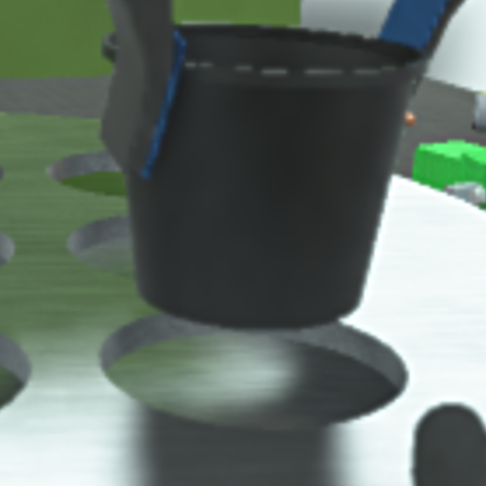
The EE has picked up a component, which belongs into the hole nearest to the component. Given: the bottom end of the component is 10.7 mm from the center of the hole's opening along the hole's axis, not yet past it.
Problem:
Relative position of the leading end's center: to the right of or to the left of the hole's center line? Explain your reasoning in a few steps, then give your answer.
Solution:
Leading end at [248, 289], hole at [253, 359]
Gap along the axis ≈ 10.7 mm
Pushed straight in, it lands at [244, 349]
Its miss has a component of 9.3 px to the left
Scale that way ≈ 6.05 px/mm
Offset = 9.3 / 6.05 = 1.5 mm
Answer: left
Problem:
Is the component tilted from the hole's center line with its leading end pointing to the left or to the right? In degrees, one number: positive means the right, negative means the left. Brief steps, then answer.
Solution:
Leading end at [248, 289]
30 mm back along its center line: [260, 106]
If it were straight, that would be at [261, 106]
The difference has a component of 0.3 px to the left
At about 6.47 px/mm, that's 0.3 / 6.47 = 0.0 mm
Its tail end leans asin(0.0 / 30) = 0° that way
Answer: 0
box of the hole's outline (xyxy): [98, 305, 408, 429]
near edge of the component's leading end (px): [245, 330]
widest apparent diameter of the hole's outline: 311 px
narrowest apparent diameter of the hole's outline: 122 px
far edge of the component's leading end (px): [251, 254]
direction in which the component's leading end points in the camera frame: [-0.05, 0.93, 0.36]
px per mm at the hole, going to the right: 6.1
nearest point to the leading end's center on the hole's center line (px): [257, 298]
